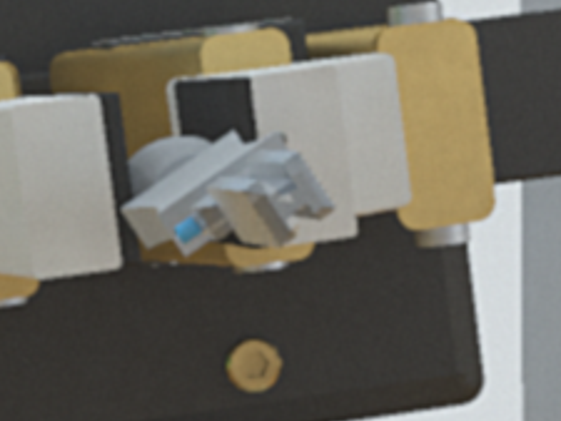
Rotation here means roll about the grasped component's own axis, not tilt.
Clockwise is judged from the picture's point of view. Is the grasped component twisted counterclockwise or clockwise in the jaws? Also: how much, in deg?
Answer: 27 degrees counterclockwise
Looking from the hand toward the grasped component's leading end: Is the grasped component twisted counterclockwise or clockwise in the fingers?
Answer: Clockwise
